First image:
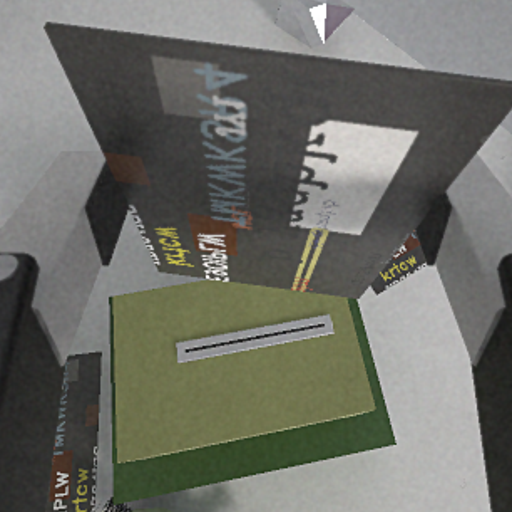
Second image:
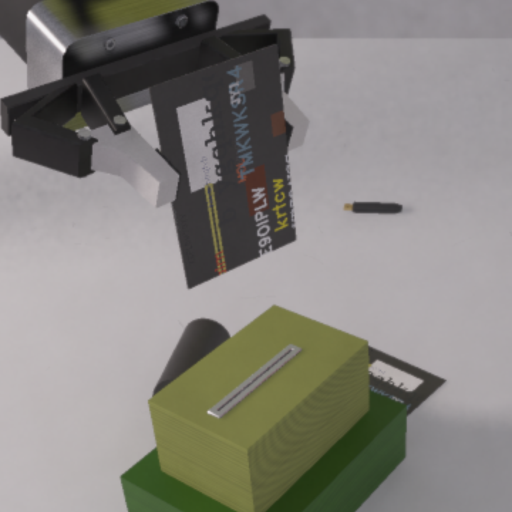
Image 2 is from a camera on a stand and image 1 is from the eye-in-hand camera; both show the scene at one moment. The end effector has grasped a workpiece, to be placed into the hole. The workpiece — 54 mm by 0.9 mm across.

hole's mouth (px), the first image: [255, 337]
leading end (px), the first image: [258, 284]
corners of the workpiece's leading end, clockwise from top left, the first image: [164, 269], [353, 295], [353, 298], [164, 273]
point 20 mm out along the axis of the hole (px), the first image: [254, 326]
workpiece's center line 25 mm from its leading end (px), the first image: [262, 250]
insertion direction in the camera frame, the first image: [0.00, 0.48, 0.88]
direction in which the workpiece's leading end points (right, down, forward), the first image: [-0.05, 0.49, 0.87]
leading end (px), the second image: [243, 264]
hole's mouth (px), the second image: [256, 378]
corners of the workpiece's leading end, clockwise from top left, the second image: [190, 287], [292, 241], [294, 241], [191, 288]
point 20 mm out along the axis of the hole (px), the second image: [252, 343]
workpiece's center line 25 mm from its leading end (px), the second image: [236, 212]
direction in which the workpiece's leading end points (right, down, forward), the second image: [0.07, 0.77, 0.63]
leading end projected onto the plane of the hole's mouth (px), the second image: [255, 383]
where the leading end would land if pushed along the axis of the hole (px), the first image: [261, 331]

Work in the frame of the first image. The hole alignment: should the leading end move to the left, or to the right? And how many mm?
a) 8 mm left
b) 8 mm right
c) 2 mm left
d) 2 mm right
c

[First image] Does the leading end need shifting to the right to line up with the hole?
no

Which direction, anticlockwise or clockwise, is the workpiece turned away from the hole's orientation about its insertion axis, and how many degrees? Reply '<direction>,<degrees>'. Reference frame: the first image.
clockwise,17

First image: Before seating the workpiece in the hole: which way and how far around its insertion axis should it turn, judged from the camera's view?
counterclockwise 17°

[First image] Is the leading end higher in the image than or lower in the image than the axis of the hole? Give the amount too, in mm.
higher, 2 mm

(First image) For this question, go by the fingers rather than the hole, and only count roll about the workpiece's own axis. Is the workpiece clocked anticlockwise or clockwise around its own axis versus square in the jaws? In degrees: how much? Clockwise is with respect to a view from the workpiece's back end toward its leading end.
clockwise, 7°

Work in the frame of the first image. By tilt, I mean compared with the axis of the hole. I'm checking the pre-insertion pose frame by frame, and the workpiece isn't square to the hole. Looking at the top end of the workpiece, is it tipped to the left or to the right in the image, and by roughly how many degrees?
To the right, about 3°

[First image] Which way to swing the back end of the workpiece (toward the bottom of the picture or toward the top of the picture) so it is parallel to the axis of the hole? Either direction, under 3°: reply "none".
none

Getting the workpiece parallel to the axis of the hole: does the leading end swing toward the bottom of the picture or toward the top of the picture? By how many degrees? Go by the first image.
up, 1°

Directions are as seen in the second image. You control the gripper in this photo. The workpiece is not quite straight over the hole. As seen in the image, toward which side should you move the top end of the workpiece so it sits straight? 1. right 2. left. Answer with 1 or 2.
1

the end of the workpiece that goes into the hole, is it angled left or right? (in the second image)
right
